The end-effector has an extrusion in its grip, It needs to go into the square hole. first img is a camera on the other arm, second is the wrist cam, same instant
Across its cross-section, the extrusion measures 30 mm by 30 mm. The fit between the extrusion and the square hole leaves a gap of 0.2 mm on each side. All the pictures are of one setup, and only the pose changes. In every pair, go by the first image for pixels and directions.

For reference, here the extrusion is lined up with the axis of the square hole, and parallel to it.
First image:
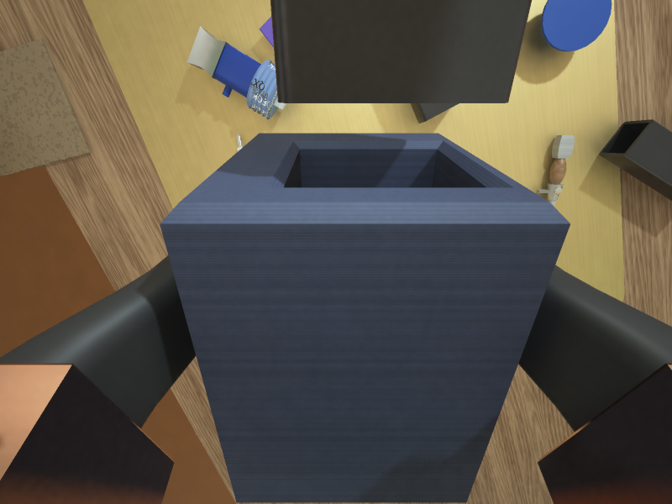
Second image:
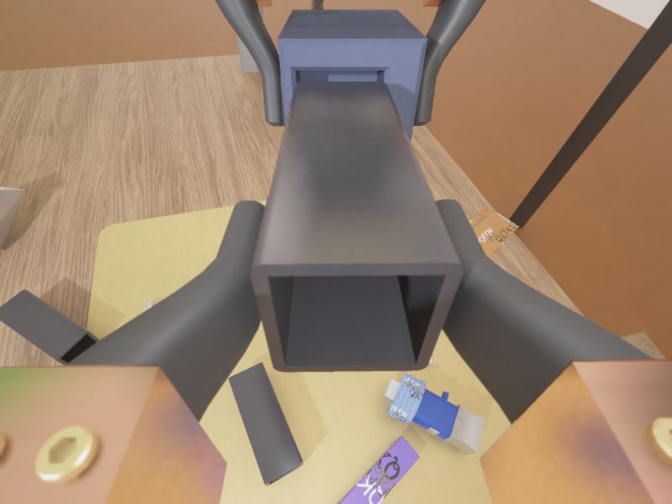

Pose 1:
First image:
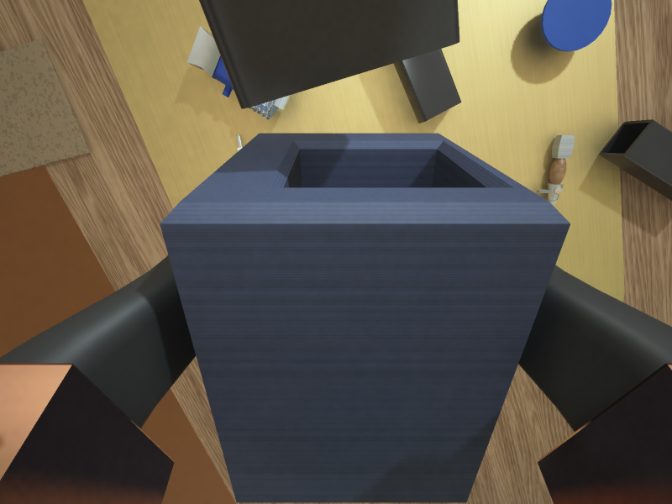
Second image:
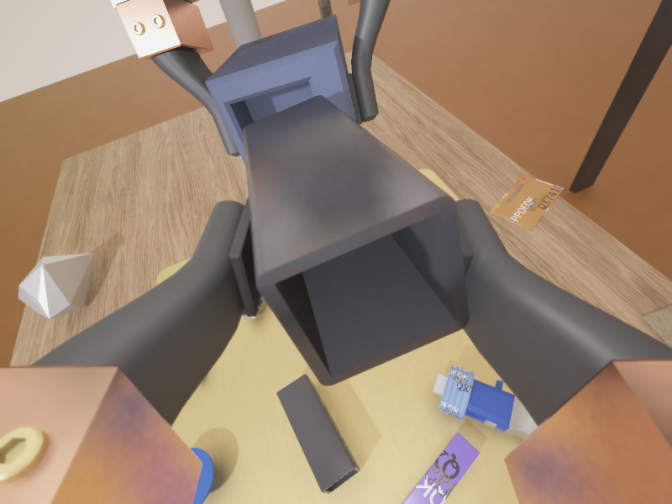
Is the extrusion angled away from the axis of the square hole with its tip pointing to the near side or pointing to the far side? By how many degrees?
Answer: Far side, 5 deg

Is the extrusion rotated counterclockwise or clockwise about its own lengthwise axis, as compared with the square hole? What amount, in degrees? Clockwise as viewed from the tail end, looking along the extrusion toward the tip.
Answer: Counterclockwise, 3 deg

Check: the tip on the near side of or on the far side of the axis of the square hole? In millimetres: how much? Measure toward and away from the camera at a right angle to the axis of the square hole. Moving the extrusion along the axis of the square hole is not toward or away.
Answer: Far side, 2.1 mm

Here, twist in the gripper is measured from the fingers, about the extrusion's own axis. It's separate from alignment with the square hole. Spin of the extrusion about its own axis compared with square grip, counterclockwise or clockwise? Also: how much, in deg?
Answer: Counterclockwise, 19 deg

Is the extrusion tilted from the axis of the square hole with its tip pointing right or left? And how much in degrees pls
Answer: Right, 15 deg

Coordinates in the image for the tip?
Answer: (339, 70)

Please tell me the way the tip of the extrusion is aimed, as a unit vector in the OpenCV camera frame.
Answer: [0.26, 0.81, 0.52]

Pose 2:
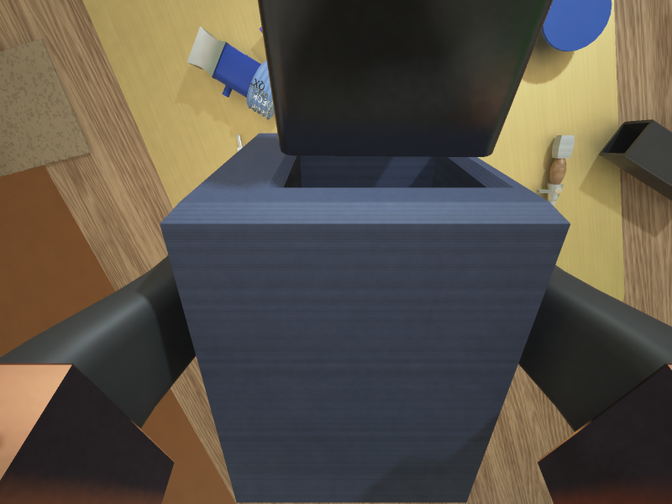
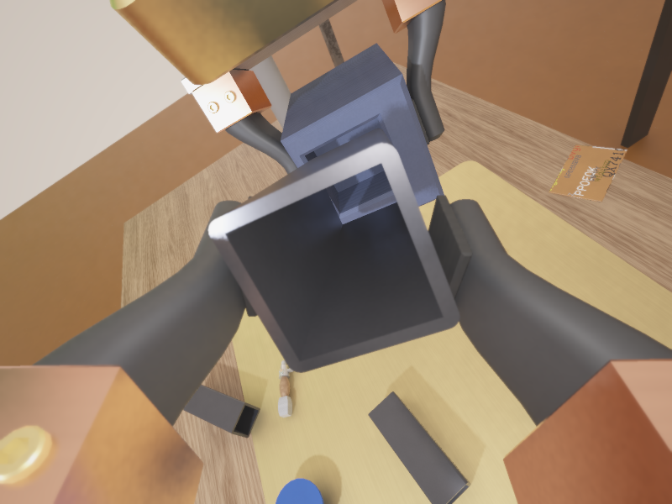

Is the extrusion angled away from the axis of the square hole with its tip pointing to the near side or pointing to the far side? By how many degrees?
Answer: Far side, 20 deg

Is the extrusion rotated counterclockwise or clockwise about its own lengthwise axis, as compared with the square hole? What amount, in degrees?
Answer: Clockwise, 2 deg

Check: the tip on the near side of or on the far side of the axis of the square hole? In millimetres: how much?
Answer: Near side, 0.1 mm

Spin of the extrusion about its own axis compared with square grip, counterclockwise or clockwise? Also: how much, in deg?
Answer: Counterclockwise, 25 deg

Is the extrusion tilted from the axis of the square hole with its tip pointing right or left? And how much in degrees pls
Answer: Left, 2 deg

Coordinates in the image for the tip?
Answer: (379, 105)

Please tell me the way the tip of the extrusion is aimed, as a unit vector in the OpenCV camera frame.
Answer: [0.01, 0.65, 0.76]

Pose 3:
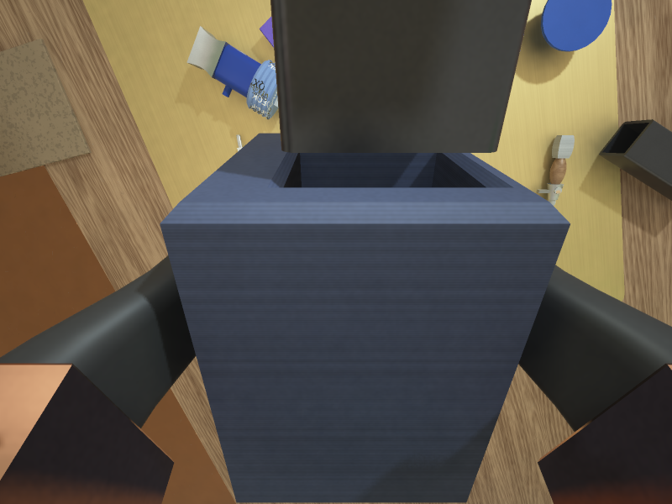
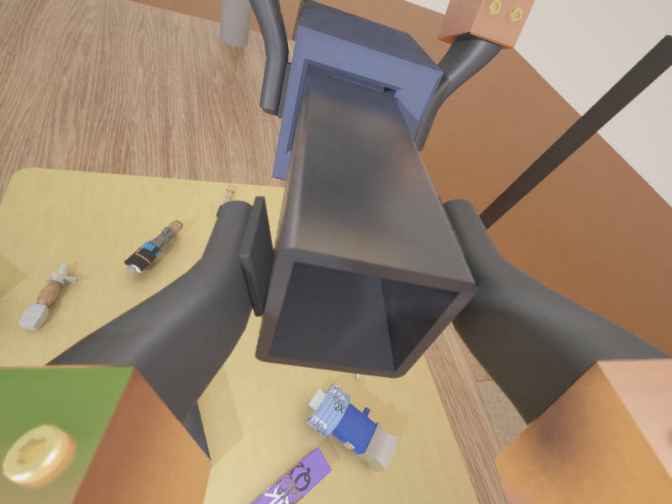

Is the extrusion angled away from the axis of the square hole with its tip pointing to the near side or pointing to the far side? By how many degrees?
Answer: 0 deg

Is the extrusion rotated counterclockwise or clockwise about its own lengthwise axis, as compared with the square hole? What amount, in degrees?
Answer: 0 deg

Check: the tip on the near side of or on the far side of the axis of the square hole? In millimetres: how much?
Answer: 0.0 mm

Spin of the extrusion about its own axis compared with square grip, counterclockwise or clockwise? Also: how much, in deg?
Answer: Clockwise, 16 deg

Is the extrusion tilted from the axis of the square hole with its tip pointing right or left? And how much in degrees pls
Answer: 0 deg

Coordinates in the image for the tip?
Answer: (378, 133)

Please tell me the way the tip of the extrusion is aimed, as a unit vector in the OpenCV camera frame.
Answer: [0.00, 0.87, 0.48]

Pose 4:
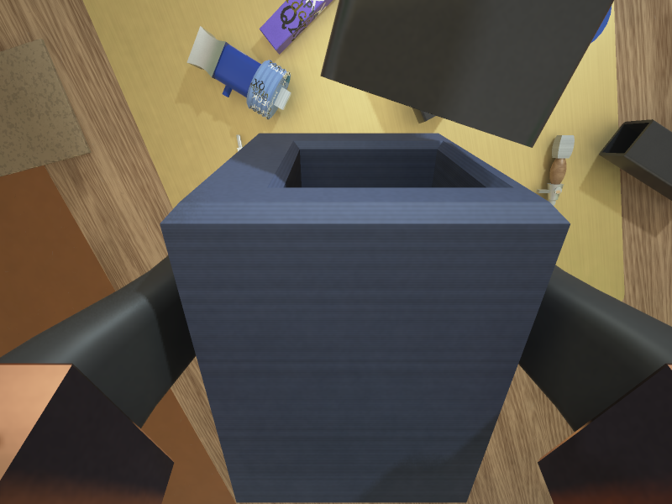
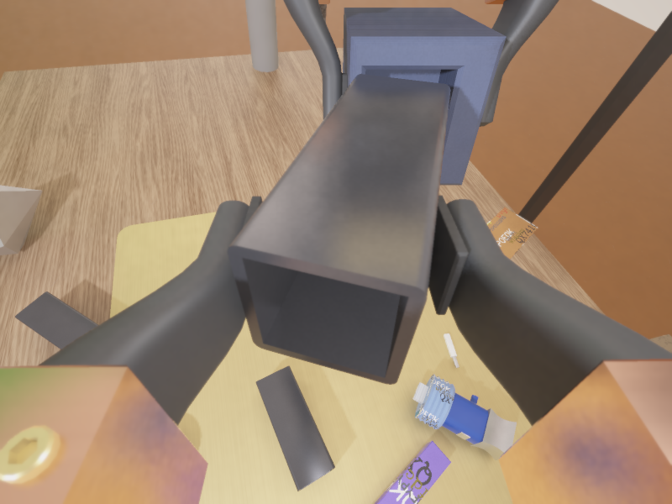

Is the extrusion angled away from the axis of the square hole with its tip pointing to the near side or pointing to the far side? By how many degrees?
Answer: Near side, 5 deg

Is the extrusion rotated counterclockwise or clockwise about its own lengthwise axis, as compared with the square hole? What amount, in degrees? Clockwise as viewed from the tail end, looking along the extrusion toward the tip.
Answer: Clockwise, 2 deg

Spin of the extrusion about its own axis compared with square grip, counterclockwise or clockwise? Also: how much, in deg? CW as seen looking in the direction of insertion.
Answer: Clockwise, 1 deg

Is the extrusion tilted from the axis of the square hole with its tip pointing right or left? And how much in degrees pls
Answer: Left, 16 deg

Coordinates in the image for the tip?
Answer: (411, 107)

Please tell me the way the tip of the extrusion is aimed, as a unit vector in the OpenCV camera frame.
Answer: [-0.29, 0.85, 0.44]

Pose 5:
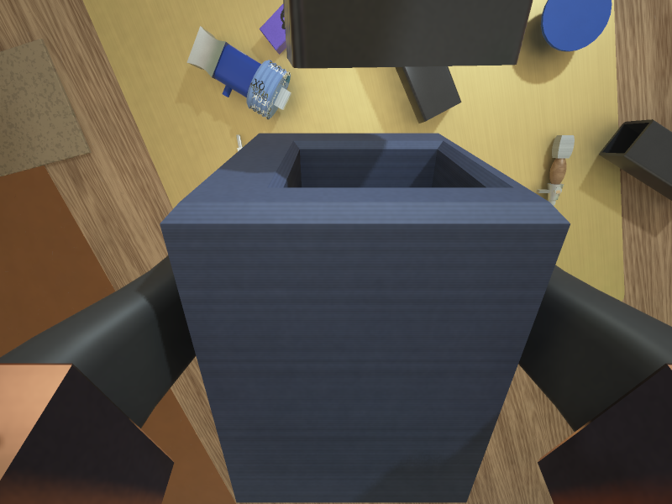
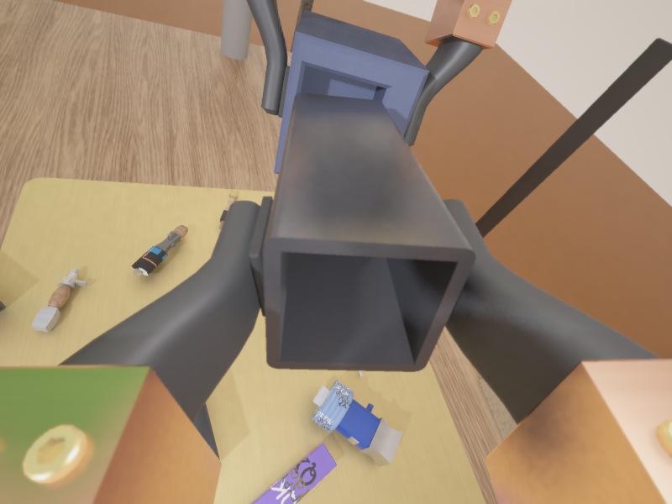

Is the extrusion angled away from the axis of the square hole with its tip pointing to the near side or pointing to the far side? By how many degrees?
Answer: Far side, 4 deg

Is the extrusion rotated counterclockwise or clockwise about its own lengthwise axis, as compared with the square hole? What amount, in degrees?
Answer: Counterclockwise, 8 deg

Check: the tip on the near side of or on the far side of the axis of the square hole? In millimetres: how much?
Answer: Far side, 2.1 mm

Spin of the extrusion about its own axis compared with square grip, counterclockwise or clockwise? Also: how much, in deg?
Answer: Clockwise, 6 deg

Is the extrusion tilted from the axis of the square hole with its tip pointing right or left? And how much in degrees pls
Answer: 0 deg

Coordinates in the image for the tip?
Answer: (382, 60)

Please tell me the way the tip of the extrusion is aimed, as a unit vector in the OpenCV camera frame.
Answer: [0.01, 0.84, 0.54]
